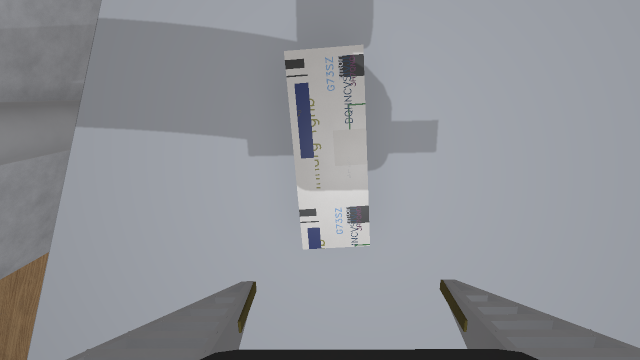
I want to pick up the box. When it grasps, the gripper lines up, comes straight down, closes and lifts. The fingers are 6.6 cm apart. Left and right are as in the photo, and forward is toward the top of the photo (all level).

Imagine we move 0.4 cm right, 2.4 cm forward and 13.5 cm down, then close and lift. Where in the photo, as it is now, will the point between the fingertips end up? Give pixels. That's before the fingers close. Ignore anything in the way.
[343, 152]

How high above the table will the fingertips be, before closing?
2.6 cm

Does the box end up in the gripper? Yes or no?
No

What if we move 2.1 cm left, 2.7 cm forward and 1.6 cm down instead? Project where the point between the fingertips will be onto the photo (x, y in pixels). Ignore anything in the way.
[293, 199]

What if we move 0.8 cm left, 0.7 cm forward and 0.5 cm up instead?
[324, 276]
